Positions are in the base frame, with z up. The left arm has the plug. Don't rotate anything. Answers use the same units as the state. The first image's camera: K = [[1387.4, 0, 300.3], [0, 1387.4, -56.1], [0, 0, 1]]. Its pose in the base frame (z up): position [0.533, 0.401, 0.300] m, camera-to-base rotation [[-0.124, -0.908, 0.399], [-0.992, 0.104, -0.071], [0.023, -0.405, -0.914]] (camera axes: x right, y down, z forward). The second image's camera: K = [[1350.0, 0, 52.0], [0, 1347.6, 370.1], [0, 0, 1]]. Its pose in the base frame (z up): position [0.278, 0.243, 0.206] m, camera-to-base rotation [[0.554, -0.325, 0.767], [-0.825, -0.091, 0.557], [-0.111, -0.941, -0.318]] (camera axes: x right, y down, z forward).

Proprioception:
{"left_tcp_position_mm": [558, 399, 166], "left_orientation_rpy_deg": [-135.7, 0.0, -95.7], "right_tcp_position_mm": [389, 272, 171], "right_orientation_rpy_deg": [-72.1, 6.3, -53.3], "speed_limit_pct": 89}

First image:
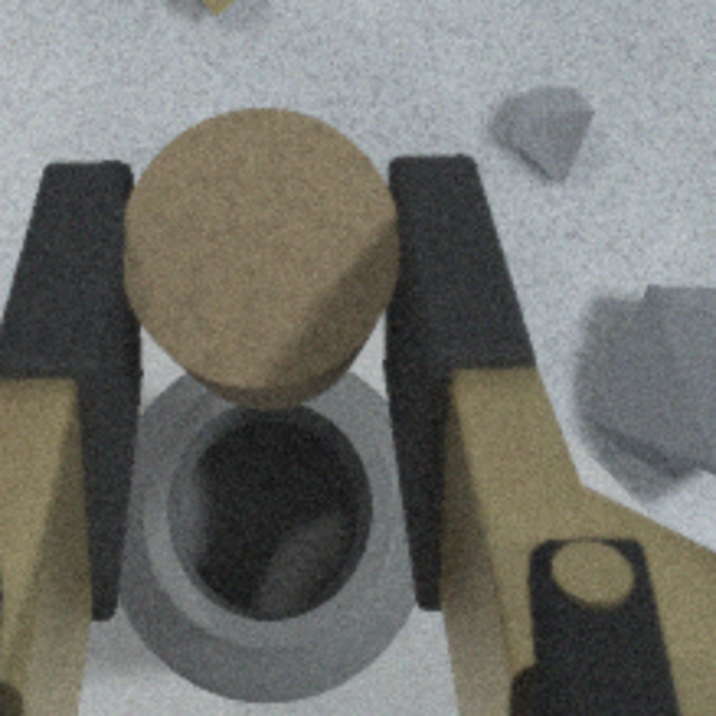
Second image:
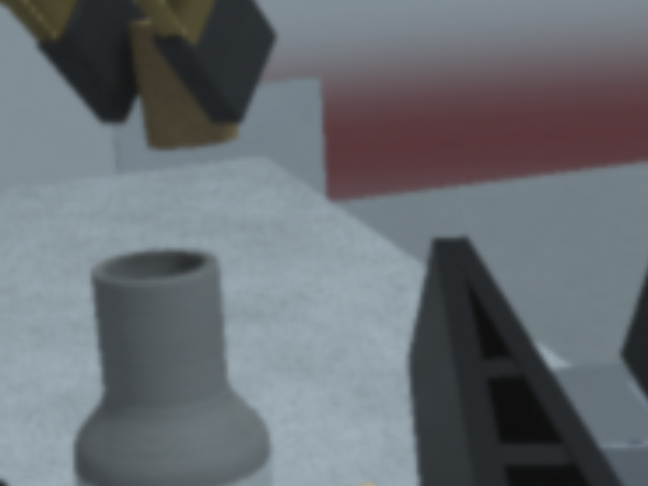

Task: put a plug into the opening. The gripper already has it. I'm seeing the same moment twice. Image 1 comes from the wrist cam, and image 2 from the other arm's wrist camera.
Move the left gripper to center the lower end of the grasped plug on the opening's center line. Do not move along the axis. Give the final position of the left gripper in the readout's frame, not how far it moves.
[539, 401, 166]
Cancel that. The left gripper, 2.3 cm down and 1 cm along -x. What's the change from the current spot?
[-10, 0, -23]
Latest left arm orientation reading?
[-135.7, 0.0, -95.7]
